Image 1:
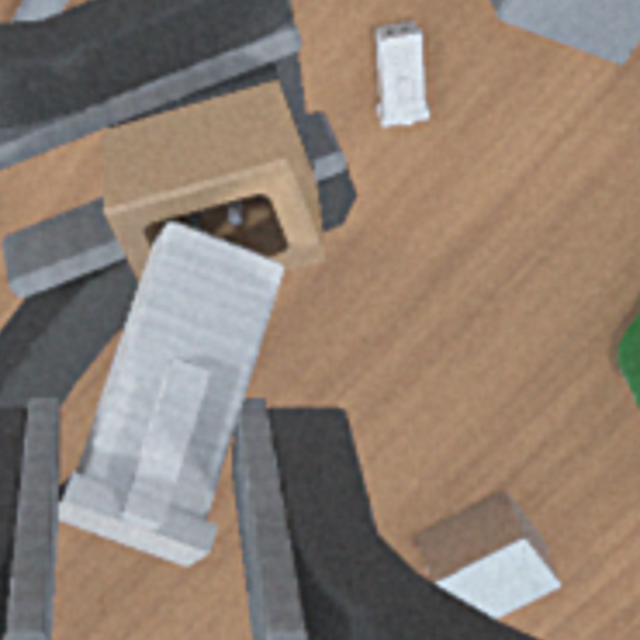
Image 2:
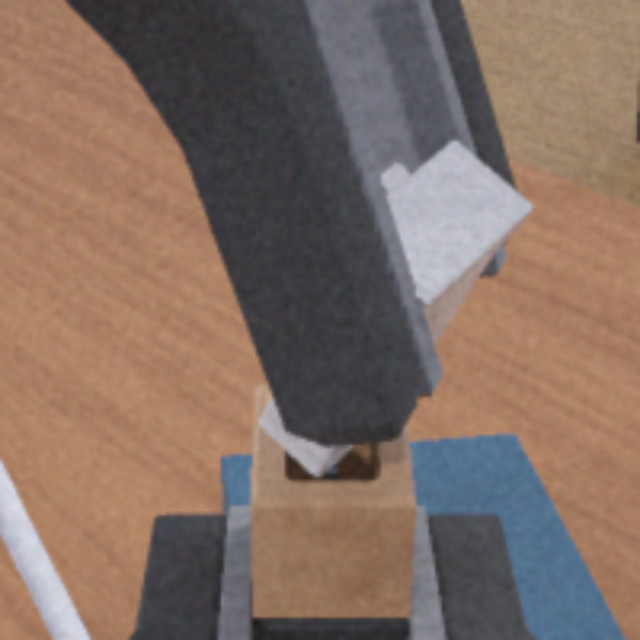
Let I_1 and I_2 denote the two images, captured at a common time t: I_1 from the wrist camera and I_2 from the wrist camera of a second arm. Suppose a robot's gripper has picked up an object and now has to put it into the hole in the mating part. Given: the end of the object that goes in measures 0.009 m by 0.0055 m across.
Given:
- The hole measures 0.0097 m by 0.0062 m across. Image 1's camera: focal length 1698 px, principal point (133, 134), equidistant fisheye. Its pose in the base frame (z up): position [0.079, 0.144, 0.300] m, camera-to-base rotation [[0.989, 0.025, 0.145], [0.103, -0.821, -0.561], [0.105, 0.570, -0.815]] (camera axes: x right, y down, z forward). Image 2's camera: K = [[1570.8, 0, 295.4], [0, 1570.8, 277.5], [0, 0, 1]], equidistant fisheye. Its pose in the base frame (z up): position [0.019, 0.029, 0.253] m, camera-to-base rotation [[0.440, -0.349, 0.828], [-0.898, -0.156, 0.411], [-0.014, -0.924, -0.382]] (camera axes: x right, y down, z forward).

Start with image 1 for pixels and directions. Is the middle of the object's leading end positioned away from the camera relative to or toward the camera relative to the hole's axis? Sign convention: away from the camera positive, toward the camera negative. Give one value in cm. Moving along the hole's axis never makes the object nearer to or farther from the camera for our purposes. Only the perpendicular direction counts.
-0.02

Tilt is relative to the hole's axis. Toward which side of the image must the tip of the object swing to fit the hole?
Left

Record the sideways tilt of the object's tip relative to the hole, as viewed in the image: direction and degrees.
Right, 19°

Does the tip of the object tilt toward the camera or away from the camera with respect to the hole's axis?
Toward

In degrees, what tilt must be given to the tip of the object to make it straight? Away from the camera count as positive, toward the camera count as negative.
+23°

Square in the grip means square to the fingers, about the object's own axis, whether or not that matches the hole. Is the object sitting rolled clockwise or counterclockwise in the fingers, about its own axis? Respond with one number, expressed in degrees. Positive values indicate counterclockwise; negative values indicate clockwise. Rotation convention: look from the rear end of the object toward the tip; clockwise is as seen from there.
-13

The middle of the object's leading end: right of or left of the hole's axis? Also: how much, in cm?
0.01 cm right

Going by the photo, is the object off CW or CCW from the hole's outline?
It's off 37° CW.

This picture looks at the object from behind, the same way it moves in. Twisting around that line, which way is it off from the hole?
Clockwise.
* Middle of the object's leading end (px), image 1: (218, 253)
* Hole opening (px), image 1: (216, 238)
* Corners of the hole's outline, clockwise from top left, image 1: (140, 225), (267, 190), (291, 251), (168, 284)
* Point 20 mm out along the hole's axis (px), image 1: (228, 441)
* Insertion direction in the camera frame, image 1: [0.00, -0.62, 0.79]
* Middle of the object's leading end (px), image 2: (328, 413)
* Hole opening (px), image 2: (331, 438)
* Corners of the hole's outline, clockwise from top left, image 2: (285, 397), (375, 397), (381, 481), (284, 481)
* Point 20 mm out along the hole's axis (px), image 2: (335, 165)
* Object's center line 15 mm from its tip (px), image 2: (401, 288)
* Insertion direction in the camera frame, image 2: [0.00, 0.87, 0.49]
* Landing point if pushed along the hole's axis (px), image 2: (328, 437)
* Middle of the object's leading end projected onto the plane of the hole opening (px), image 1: (217, 236)

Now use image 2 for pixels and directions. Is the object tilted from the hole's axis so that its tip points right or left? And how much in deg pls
16° left
